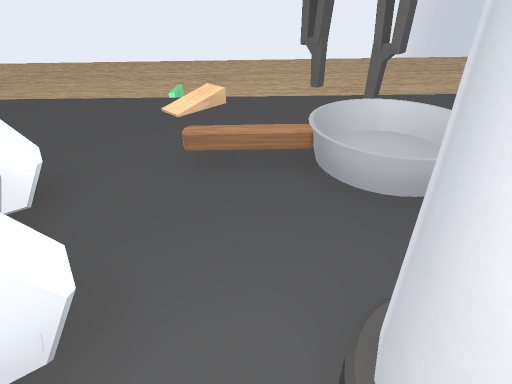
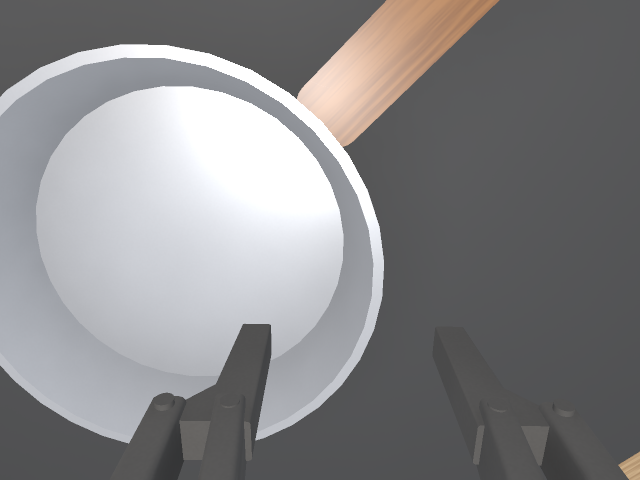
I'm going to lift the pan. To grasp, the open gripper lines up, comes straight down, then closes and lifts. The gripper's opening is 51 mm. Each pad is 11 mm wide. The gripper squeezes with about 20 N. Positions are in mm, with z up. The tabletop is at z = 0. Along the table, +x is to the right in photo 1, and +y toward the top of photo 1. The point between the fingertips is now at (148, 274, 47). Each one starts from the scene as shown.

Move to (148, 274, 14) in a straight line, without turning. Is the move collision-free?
Yes.

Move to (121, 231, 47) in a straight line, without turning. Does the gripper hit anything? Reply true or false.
false

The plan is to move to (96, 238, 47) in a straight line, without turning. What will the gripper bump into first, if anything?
Nothing
